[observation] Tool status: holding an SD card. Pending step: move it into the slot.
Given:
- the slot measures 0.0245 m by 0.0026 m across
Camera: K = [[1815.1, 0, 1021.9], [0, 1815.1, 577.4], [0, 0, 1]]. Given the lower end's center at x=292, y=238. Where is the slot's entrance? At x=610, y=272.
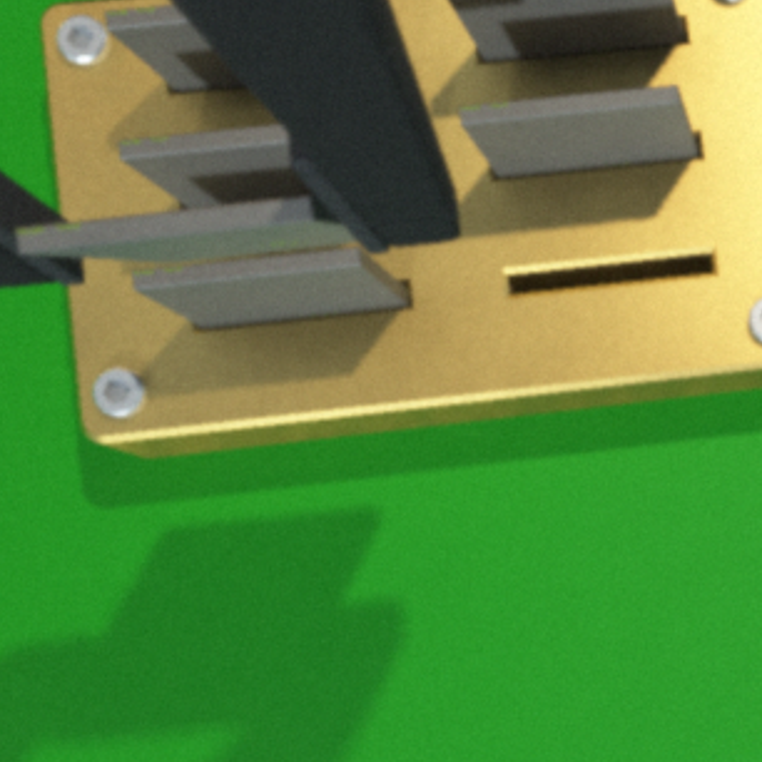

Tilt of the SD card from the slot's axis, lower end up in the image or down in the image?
Up
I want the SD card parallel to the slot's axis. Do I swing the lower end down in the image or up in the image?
Down
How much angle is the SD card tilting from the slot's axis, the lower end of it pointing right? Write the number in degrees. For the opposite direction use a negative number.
1
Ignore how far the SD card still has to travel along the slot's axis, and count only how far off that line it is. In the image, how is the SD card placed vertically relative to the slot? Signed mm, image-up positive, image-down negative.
-5.5 mm
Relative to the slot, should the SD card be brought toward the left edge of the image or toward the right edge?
It should be brought toward the right edge.
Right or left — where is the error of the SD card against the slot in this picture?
Left
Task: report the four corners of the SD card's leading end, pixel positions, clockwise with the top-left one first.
x=168, y=241, x=412, y=214, x=415, y=235, x=172, y=263
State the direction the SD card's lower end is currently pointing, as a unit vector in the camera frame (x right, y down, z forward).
[-0.07, -0.15, 0.99]
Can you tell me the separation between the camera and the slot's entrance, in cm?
22.7 cm
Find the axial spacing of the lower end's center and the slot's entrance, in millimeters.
35.7
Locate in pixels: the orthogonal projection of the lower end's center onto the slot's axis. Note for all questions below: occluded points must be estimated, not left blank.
x=558, y=190
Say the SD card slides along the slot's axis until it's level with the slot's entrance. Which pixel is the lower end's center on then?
x=388, y=314
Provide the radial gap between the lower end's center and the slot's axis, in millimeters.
26.5
